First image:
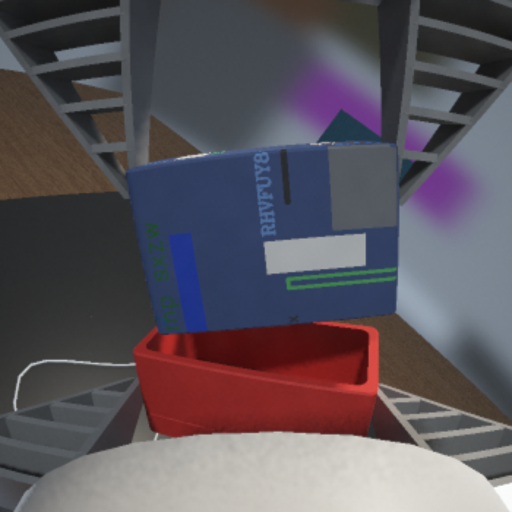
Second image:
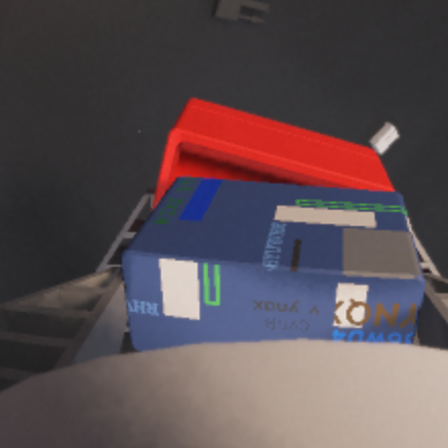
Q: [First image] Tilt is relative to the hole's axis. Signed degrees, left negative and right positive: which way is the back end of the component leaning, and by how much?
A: -6°
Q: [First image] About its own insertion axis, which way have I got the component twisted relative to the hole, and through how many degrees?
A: Counterclockwise, through 15 degrees.
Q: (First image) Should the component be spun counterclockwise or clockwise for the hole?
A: Clockwise
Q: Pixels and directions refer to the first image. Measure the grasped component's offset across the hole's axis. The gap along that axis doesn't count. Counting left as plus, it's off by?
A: -3.0 mm
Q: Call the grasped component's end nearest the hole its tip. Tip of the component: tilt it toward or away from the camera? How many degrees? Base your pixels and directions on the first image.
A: Away, 2°
